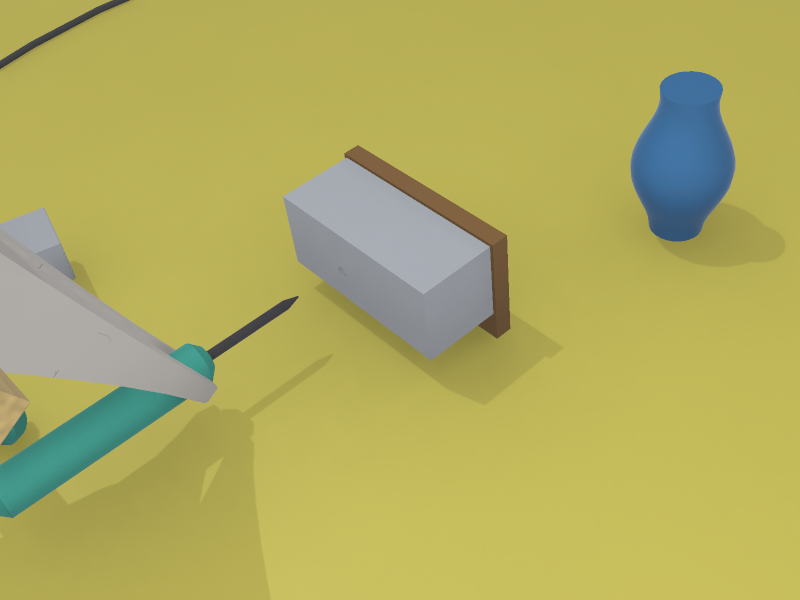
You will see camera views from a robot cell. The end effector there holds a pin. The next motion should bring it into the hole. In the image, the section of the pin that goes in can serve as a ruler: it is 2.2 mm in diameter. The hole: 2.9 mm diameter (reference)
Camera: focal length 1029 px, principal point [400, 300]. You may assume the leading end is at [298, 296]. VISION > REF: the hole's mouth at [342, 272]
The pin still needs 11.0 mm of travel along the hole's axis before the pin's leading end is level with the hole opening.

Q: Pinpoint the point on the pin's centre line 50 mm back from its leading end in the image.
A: [93, 433]

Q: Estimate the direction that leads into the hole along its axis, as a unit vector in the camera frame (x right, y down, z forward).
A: [0.74, -0.52, 0.42]

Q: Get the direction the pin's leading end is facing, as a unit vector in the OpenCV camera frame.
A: [0.74, -0.52, 0.42]

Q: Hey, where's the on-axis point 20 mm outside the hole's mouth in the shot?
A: [268, 322]

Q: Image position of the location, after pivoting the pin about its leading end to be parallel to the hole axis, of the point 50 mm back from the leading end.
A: [93, 433]

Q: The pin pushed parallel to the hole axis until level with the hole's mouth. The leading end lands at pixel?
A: [337, 270]

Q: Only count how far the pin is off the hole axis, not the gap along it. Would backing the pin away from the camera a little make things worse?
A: Yes

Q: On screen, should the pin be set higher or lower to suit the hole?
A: lower

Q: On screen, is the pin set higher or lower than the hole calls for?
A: higher
